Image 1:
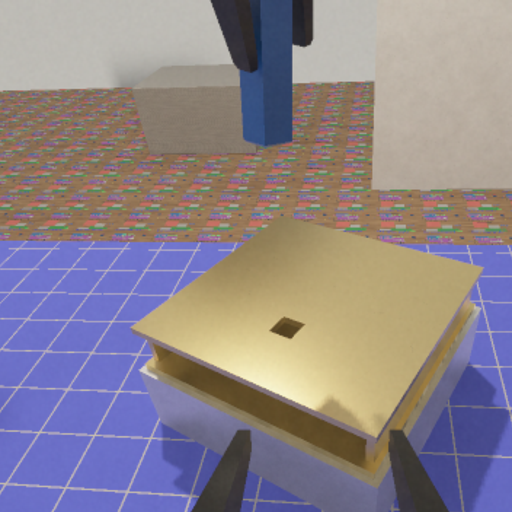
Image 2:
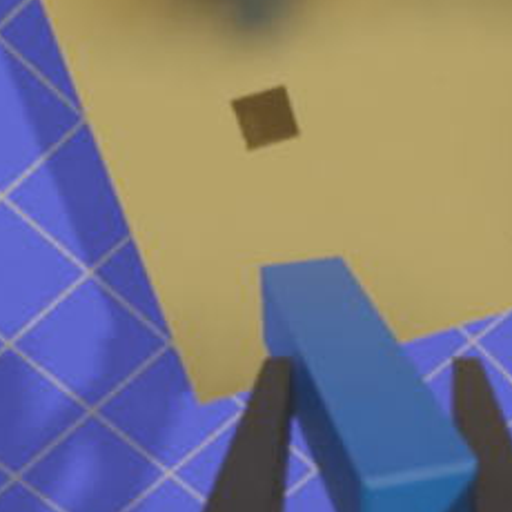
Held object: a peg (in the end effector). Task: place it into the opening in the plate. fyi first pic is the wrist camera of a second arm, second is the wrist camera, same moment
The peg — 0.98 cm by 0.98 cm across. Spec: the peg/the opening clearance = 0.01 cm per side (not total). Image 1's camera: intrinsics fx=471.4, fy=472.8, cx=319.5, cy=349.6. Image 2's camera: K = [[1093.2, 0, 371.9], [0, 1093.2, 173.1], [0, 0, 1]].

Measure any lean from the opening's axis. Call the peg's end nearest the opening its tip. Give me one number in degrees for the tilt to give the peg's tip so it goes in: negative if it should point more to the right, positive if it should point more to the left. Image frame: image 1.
-5°
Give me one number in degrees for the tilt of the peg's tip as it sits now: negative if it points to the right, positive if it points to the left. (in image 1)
+5°
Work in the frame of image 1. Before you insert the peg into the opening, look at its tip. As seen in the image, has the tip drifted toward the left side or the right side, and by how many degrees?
The left side, 5 degrees
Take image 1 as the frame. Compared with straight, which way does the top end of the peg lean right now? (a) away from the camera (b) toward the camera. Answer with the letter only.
a
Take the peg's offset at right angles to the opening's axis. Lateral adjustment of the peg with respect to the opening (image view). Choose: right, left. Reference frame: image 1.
Left
